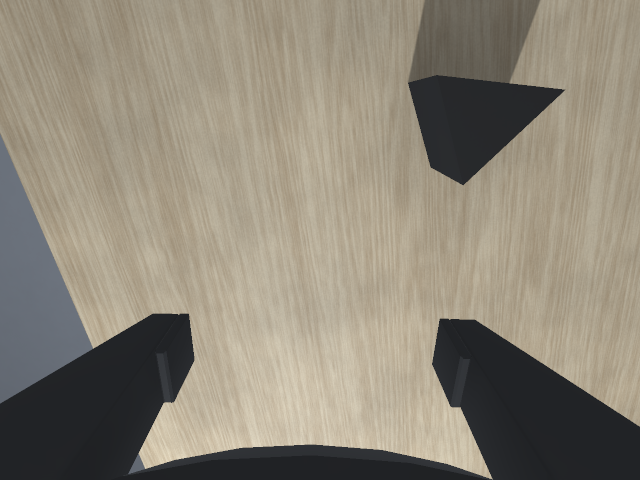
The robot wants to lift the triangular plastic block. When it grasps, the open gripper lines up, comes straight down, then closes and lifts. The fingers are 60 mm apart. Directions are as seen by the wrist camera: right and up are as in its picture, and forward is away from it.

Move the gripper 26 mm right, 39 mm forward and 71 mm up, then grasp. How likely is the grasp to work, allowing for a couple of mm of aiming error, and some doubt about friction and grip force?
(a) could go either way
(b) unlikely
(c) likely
b

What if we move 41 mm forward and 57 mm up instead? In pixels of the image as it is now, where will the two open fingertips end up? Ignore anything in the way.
(233, 149) and (398, 153)

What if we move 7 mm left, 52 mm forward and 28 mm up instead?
(222, 229) and (373, 233)
